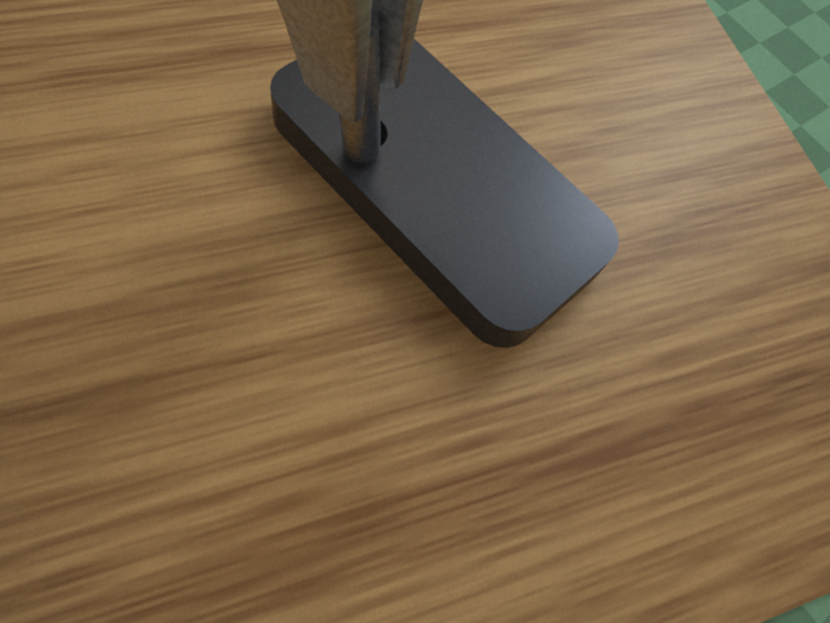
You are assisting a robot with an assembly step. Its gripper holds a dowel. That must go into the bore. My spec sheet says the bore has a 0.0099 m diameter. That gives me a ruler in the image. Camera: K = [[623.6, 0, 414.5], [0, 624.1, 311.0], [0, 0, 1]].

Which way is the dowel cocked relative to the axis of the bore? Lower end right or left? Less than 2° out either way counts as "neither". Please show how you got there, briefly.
Lower end at (361, 146)
10 mm back along its center line: (359, 116)
If it were straight, that would be at (364, 114)
The difference has a component of 4.5 px left
At about 5.02 px/mm, that's 4.5 / 5.02 = 0.9 mm
Its top leans asin(0.9 / 10) = 5° that way, so its lower end points right
So: Right
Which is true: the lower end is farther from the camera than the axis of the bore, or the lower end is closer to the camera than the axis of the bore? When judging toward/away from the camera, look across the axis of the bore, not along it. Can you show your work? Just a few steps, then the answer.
Lower end at (361, 146), bore at (365, 132)
Gap along the axis ≈ 1.6 mm
Pushed straight in, it lands at (361, 151)
Its miss has a component of 19.7 px closer to the camera
Scale that way ≈ 3.65 px/mm
Offset = 19.7 / 3.65 = 5.4 mm
So: Closer
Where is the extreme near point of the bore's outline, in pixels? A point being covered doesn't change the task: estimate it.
(363, 150)
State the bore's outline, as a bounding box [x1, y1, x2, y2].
[343, 114, 387, 150]
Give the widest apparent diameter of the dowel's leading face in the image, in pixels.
38 px
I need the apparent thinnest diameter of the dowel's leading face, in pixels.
32 px
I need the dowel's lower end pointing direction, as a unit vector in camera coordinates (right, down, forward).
[-0.04, 0.36, 0.93]
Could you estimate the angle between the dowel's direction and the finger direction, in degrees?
0°
